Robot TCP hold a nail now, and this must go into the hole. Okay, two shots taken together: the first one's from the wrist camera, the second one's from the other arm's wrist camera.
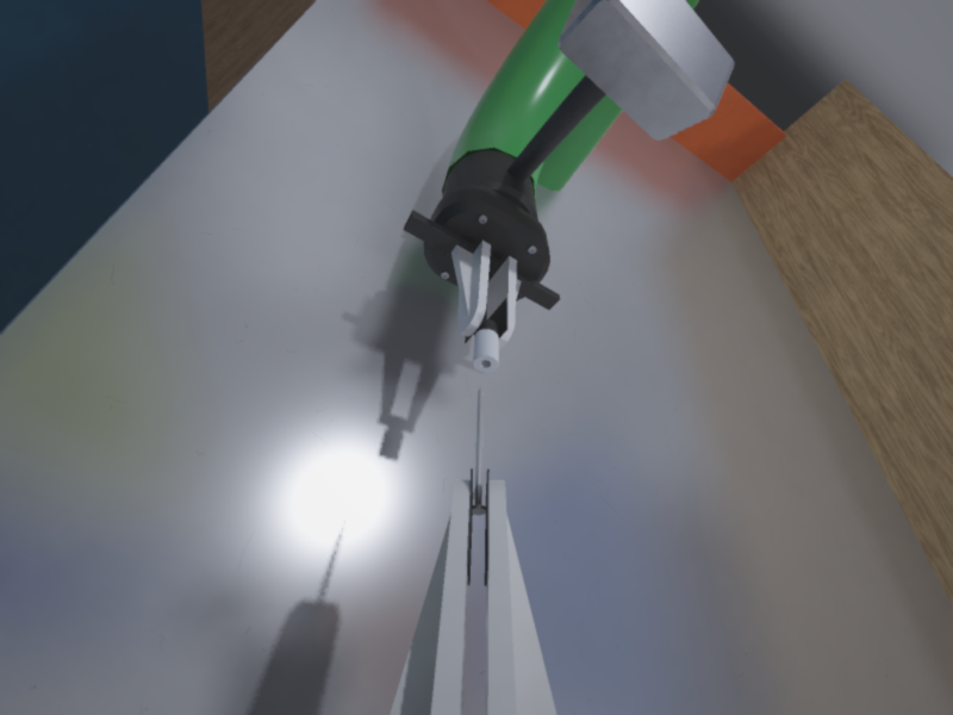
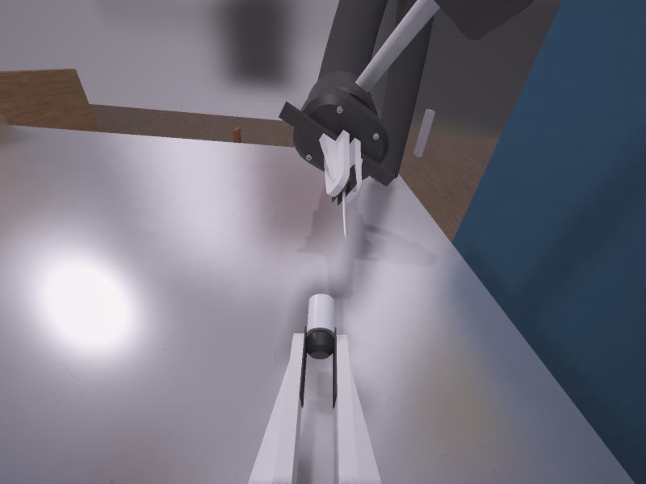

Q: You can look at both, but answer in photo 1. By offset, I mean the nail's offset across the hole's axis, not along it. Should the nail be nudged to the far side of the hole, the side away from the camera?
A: Yes

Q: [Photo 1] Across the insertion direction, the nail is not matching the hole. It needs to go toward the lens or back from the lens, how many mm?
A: Back from the lens, 18.5 mm.

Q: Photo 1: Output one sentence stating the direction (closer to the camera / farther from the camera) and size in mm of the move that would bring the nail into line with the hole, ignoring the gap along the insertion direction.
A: Move it 18.5 mm farther from the camera.

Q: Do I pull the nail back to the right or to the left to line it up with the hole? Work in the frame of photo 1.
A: right
